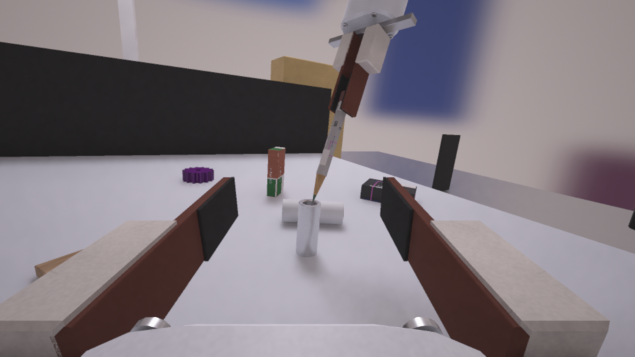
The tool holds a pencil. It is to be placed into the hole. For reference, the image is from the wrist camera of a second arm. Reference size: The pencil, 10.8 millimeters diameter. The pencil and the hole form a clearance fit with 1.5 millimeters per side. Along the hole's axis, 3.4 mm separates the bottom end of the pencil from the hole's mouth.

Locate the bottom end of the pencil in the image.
(312, 201)
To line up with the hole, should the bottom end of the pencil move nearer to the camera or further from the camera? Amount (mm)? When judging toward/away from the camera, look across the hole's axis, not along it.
Can't tell exactly from this view: probably between 3.0 mm nearer and 9.0 mm further. I'd look again from closer, or from another side.
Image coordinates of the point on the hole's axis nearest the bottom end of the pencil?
(310, 199)
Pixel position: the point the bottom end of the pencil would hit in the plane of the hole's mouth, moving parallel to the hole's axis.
(312, 204)
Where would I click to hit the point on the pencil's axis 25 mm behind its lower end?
(321, 175)
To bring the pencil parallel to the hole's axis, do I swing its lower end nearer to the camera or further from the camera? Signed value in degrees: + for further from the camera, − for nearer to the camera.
17.4
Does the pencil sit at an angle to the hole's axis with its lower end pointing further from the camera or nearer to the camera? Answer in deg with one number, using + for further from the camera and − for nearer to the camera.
-17.4
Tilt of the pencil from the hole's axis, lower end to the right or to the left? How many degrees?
13.1 deg left
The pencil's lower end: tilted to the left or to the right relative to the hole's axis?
left
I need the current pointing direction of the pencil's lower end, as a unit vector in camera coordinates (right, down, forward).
[-0.30, 0.95, -0.06]
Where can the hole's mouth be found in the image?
(310, 202)
